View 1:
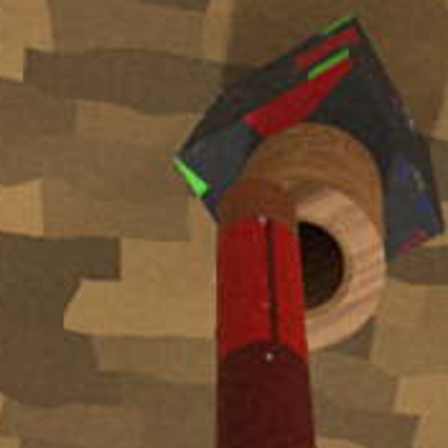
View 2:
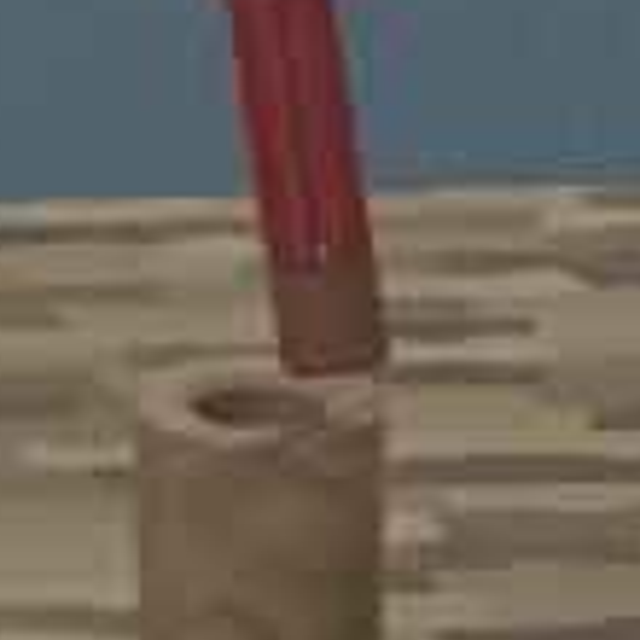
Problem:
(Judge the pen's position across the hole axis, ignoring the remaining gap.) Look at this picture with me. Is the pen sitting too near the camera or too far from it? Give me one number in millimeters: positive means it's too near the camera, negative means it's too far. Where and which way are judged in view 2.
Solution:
+8.2 mm
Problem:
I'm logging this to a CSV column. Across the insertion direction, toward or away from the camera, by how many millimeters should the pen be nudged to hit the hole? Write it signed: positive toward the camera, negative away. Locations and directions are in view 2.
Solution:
-8.2
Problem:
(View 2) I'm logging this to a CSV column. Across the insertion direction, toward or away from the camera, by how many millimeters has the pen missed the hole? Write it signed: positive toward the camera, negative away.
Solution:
8.2
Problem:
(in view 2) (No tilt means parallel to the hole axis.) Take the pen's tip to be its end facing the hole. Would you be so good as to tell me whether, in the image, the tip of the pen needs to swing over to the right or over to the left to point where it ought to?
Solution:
It needs to swing 9° over to the left.
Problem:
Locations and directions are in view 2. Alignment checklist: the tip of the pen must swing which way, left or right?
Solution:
left
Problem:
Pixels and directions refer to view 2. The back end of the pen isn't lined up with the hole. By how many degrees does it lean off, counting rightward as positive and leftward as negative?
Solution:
-9°
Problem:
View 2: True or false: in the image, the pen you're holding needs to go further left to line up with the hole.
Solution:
True
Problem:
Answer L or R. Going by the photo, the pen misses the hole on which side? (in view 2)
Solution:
R
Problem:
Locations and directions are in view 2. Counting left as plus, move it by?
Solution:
7.5 mm
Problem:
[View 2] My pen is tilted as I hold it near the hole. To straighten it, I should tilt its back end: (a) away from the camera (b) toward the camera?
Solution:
b
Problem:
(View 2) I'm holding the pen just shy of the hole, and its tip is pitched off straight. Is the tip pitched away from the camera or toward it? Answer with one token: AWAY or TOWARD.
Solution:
TOWARD
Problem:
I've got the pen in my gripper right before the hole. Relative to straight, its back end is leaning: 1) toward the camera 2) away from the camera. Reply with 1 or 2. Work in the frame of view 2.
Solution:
2
